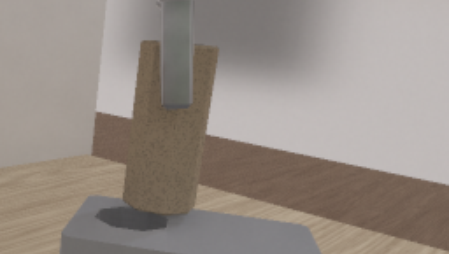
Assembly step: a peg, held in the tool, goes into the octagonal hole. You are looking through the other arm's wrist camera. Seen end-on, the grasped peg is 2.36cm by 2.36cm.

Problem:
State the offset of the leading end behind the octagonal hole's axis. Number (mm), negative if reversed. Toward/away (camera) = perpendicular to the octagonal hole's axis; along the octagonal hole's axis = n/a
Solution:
9.9

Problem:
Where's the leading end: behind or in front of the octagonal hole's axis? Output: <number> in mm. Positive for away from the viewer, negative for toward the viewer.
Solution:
9.9

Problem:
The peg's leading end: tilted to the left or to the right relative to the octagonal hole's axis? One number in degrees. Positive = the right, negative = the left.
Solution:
0.0

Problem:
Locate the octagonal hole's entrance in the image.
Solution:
(131, 218)

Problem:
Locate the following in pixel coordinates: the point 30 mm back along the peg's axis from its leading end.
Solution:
(169, 119)

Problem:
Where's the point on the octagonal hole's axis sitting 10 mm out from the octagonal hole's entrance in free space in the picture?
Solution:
(135, 189)

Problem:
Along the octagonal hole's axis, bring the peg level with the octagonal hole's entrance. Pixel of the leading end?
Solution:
(157, 213)
